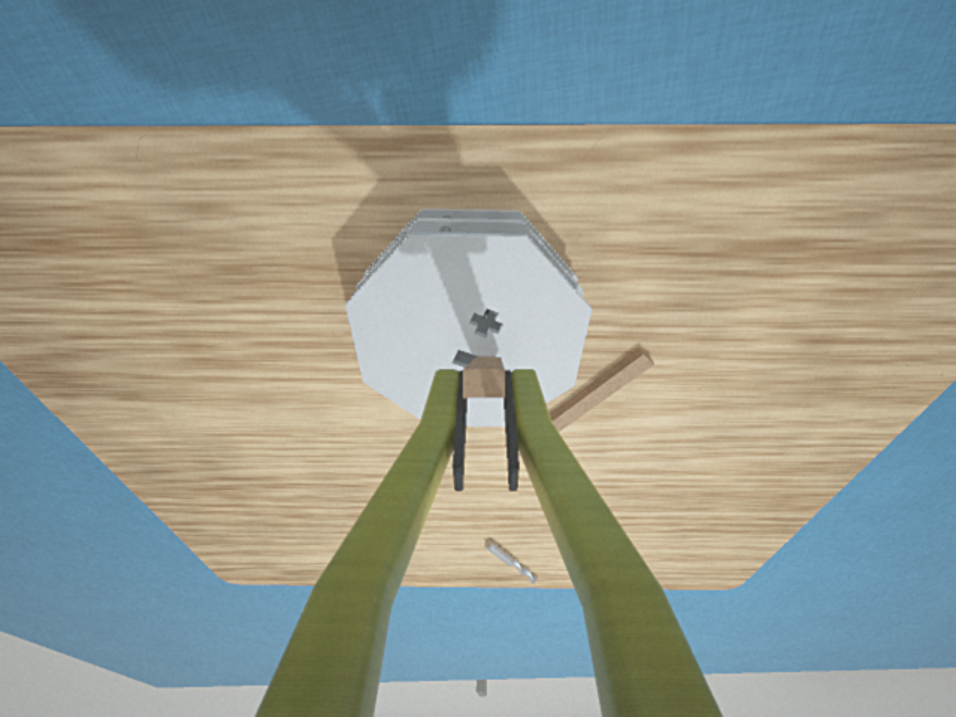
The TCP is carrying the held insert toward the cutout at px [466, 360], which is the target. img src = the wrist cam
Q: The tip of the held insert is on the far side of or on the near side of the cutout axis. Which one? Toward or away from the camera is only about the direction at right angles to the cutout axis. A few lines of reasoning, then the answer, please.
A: Tip at [489, 364], cutout at [466, 360]
Gap along the axis ≈ 5.2 mm
Pushed straight in, it lands at [488, 357]
Its miss has a component of 3.2 px to the near side
Scale that way ≈ 1.7 px/mm
Offset = 3.2 / 1.7 = 1.9 mm
So: near side
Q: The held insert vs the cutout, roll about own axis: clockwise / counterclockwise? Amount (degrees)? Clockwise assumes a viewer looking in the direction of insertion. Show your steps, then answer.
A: Across its tip, its midline runs from [477, 364] to [500, 364]
Matched to the cutout, that would run from [478, 359] to [499, 369]
So it's rolled about 24° counterclockwise
So: counterclockwise, 24°
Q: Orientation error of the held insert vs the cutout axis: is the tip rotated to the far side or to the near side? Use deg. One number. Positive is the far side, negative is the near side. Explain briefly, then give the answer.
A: If it were straight, the held insert would be seen about 39° from end-on
It's seen about 4° from end-on
Its tail end leans 39 - 4 = 35° to the near side, so its tip points to the far side
So: 35
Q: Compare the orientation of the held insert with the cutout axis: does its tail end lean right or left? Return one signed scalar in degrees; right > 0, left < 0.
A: -3
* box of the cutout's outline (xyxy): [451, 349, 482, 371]
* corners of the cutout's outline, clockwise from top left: [458, 349], [482, 357], [475, 371], [451, 363]
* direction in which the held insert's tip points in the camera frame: [0.05, -0.05, 1.00]
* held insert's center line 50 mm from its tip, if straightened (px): [490, 454]
